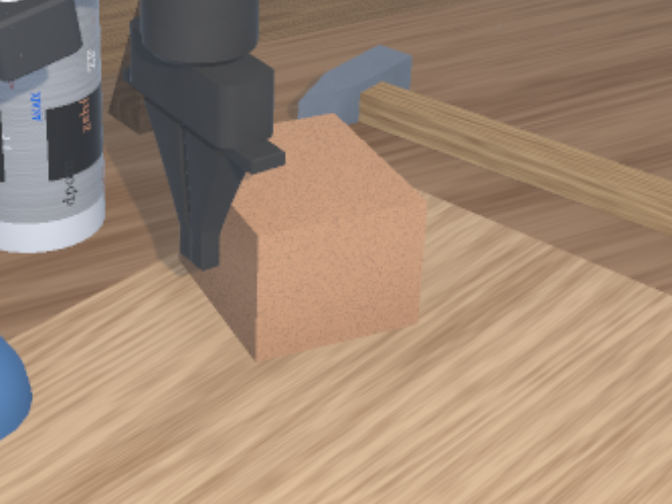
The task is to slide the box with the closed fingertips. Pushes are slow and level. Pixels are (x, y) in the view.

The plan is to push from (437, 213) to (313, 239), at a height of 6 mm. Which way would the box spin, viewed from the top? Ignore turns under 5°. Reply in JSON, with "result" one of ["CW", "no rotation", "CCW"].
{"result": "CCW"}
